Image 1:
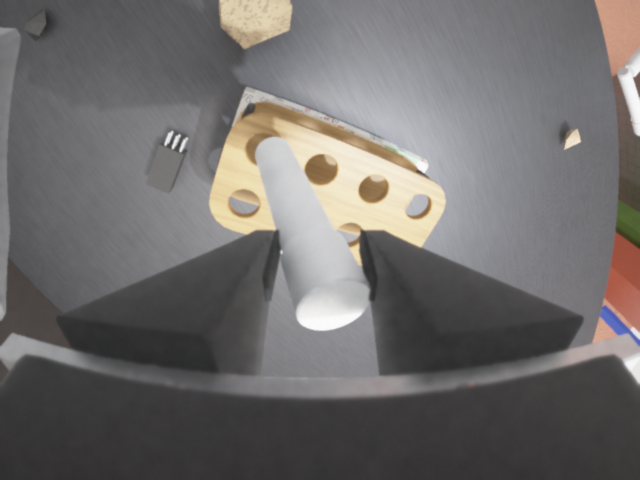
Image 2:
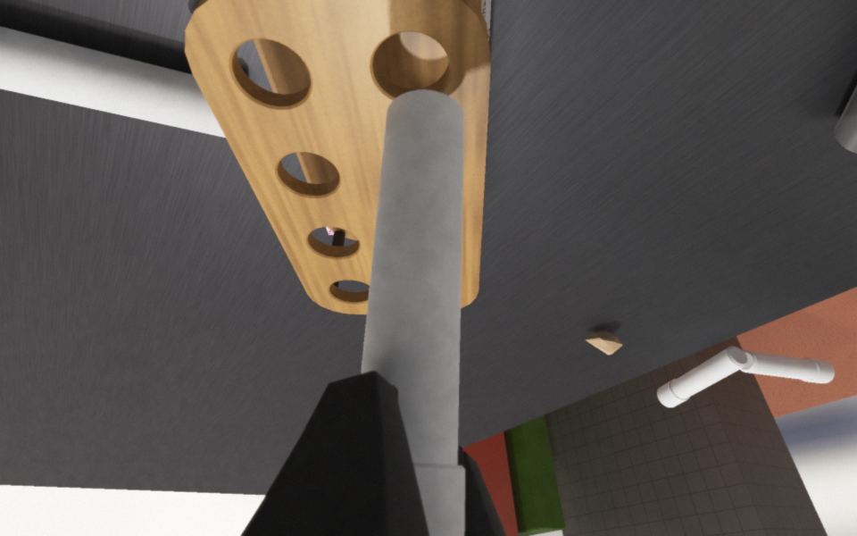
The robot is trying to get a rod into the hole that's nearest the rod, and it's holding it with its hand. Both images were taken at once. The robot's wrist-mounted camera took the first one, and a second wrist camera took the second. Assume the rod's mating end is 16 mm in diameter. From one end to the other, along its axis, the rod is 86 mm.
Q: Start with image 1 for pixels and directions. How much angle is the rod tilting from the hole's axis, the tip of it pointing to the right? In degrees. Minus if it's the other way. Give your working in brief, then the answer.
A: Tip at (272, 152)
50 mm back along its center line: (298, 216)
If it were straight, that would be at (272, 203)
The difference has a component of 27.5 px to the right
At about 3.28 px/mm, that's 27.5 / 3.28 = 8.4 mm
Its rear end leans asin(8.4 / 50) = 10° that way, so its tip points to the left
Answer: -10
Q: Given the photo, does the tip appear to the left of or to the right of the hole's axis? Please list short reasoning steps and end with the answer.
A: Tip at (272, 152), hole at (262, 150)
Gap along the axis ≈ 8.6 mm
Pushed straight in, it lands at (272, 147)
Its miss has a component of 10.0 px to the right
Scale that way ≈ 2.14 px/mm
Offset = 10.0 / 2.14 = 4.7 mm
Answer: right
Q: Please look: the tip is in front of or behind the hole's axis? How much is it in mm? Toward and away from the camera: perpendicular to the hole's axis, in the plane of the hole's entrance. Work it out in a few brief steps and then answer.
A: Image 1: tip at (272, 152), hole at (262, 150)
Image 2: tip at (425, 111), hole at (410, 70)
Let g be the gap along the axis, d the offset away from image 1's camera, and s the offset to the right in image 1
s ≈ 4.7 mm
In image 1 it looks 0.6 mm out along the axis: 0.3 g + 0.95 d - 0.05 s = 0.6
In image 2 it looks 7.7 mm out along the axis: 0.56 g + 0.34 d + 0.76 s = 7.7
Solving: g = 8.5 mm, d = -1.8 mm
Answer: in front, 1.8 mm
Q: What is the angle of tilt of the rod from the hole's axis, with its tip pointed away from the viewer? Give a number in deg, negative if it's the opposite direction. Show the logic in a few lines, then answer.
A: Tip at (272, 152)
50 mm back along its center line: (298, 216)
If it were straight, that would be at (272, 203)
The difference has a component of 13.5 px away from the viewer
At about 2.9 px/mm, that's 13.5 / 2.9 = 4.7 mm
Its rear end leans asin(4.7 / 50) = 5° that way, so its tip points toward the viewer
Answer: -5
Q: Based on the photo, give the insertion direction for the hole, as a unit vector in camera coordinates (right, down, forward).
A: [-0.13, -0.55, 0.82]
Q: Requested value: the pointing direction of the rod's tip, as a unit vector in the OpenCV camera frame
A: [-0.28, -0.62, 0.73]
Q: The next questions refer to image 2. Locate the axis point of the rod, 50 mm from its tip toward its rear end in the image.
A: (411, 350)
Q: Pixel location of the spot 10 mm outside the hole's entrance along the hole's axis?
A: (409, 100)
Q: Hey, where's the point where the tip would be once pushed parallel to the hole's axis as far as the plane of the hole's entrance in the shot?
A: (426, 86)
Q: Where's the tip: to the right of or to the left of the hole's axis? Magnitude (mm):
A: right, 3.5 mm
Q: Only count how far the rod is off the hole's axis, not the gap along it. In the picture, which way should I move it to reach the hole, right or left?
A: left
